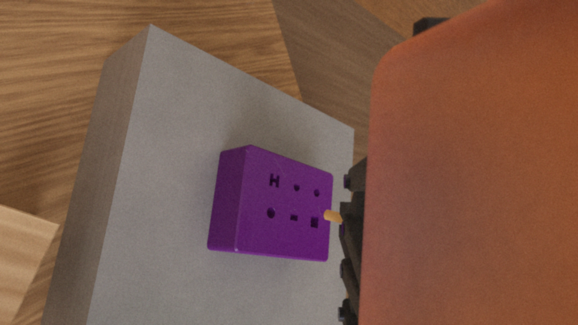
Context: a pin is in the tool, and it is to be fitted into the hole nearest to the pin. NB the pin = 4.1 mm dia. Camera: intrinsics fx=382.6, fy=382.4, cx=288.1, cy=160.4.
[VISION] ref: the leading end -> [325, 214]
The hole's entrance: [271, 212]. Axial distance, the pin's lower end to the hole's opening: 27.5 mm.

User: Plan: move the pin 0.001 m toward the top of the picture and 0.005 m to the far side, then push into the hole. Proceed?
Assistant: No. That move goes the wrong way. Swing the pin's back end 13 degrees toward the top of the picture and 8 degrees to the near side, pivoting on its leading end. Shift the pin 0.001 m toward the top of the picture and 0.005 m to the near side. Then push it straight in.
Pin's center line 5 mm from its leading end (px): [335, 216]
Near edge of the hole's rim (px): [267, 212]
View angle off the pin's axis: 60 degrees
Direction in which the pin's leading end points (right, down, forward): [-0.79, -0.11, 0.60]
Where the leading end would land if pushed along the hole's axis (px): [279, 215]
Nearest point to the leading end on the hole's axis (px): [317, 211]
